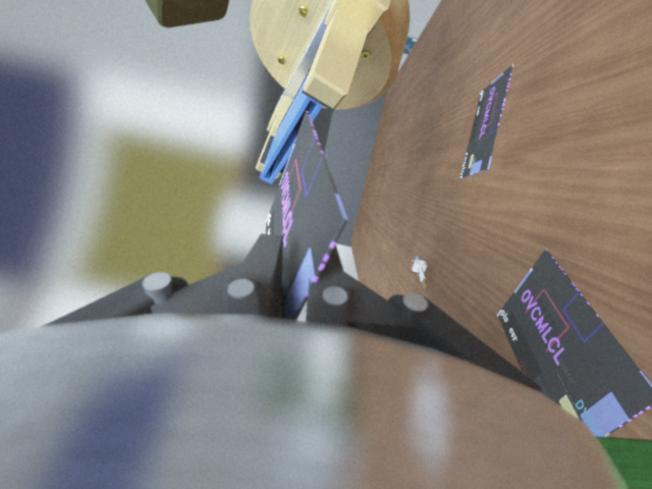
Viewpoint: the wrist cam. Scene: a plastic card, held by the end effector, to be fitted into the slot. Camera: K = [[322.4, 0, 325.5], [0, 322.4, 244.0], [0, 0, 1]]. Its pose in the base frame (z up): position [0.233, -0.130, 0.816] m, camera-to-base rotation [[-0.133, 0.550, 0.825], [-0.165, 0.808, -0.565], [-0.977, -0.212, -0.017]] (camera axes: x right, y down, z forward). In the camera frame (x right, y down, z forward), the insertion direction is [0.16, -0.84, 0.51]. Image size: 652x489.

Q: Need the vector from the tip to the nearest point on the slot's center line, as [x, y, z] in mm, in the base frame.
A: [2.0, -0.1, 3.1]

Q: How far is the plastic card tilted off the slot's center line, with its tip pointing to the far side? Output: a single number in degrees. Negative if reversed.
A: 28

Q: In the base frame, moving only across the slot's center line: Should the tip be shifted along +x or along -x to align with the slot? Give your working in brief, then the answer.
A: Move right ≈ -2.7 mm, along [0.20, -0.02, -0.98]
Move to the far side ≈ 2.6 mm, along [0.98, -0.06, 0.20]
x: -2.7 × 0.2 + 2.6 × 0.98 = 2.0 mm
Answer: +x

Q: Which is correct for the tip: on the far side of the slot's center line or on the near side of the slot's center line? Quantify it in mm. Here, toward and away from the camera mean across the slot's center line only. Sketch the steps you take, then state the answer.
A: Tip at (285, 171), slot at (286, 146)
Gap along the axis ≈ 17.3 mm
Pushed straight in, it lands at (293, 144)
Its miss has a component of 4.1 px to the near side
Scale that way ≈ 1.58 px/mm
Offset = 4.1 / 1.58 = 2.6 mm
Answer: Near side, 2.6 mm

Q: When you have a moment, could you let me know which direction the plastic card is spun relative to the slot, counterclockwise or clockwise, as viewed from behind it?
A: Counterclockwise

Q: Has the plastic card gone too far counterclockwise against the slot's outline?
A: Yes

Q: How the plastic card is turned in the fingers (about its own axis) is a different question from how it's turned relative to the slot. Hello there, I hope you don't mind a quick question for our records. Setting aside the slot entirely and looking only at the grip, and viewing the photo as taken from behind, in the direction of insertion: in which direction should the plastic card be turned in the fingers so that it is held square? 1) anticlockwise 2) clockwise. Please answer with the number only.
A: 1

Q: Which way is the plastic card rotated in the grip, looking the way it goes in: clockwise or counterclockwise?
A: clockwise
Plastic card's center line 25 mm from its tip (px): (286, 197)
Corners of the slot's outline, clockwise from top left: (310, 101), (316, 104), (269, 180), (264, 177)
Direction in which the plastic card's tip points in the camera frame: [-0.13, -0.57, 0.81]
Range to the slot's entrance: 16.0 cm
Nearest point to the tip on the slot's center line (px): (278, 173)
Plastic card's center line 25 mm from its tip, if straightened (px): (270, 217)
